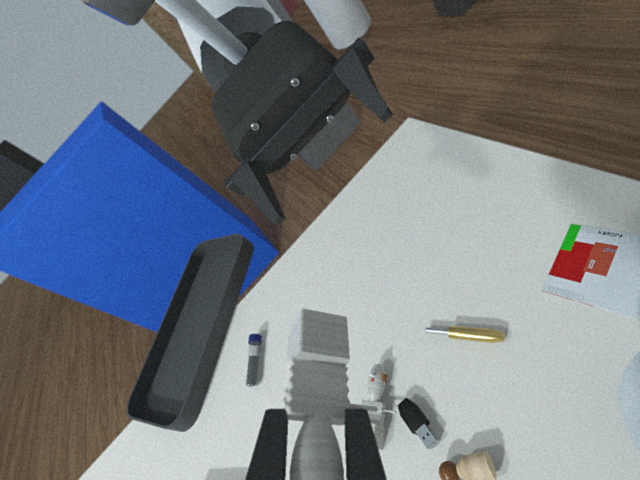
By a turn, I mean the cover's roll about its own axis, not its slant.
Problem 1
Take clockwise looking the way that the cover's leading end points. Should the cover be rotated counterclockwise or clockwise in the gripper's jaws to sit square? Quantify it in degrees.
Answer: Counterclockwise, 18°
